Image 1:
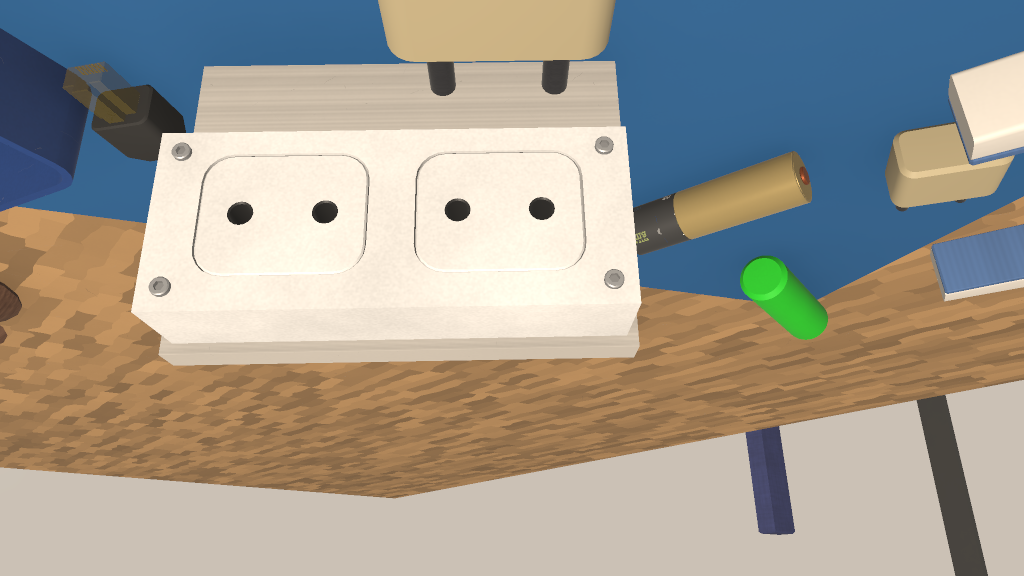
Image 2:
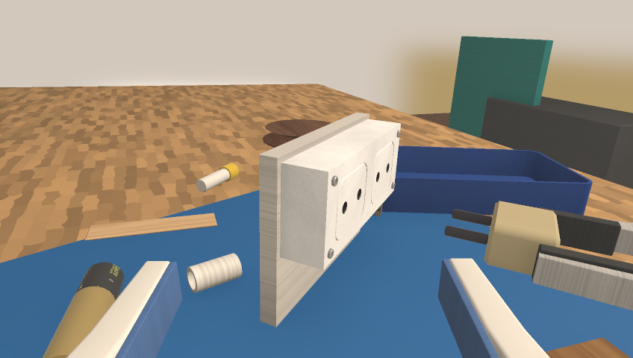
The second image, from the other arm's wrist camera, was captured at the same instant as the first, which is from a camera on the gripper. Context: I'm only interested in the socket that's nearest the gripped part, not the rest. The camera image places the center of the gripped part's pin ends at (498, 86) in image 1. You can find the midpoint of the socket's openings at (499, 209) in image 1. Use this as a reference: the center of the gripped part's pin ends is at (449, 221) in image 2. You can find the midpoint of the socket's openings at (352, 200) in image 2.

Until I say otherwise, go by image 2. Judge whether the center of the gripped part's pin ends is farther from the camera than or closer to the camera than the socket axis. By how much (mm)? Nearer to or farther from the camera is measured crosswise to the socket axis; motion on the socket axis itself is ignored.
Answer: closer, 0.3 mm

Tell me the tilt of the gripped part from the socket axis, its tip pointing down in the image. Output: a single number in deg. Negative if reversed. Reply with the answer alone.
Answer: 0

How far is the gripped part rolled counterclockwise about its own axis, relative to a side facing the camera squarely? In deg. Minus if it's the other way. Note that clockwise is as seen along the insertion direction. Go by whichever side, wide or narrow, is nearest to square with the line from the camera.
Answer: +24
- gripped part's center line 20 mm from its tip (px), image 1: (497, 2)
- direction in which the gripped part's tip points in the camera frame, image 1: [-0.01, 0.38, 0.93]
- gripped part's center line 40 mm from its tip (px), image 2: (552, 243)
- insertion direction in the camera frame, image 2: [-0.90, -0.18, 0.39]
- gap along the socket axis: 44.9 mm
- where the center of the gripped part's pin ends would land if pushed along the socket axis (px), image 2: (352, 200)
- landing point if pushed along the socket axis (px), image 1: (501, 209)

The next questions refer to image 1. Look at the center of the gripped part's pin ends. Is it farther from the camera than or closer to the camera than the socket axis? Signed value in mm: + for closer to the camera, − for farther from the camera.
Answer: +0.1
